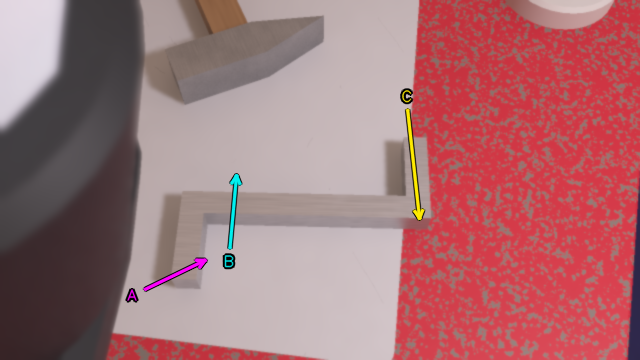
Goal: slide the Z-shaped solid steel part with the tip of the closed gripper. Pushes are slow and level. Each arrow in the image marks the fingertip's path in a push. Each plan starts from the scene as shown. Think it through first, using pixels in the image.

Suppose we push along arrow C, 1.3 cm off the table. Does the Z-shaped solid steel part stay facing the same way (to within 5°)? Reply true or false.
Center of mass: (305, 210)
Path: (407, 110) to (419, 218)
Looking along the push, its line passes 7.0 cm left of the center of mass.
Pushing on the left turns it clockwise.
Answer: false

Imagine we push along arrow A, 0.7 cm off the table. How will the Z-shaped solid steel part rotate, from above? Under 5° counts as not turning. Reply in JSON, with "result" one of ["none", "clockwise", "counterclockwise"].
Center of mass: (305, 210)
Path: (145, 289) to (205, 260)
The line of the push goes through the center of mass.
That leaves almost no lever to turn it.
Answer: {"result": "none"}
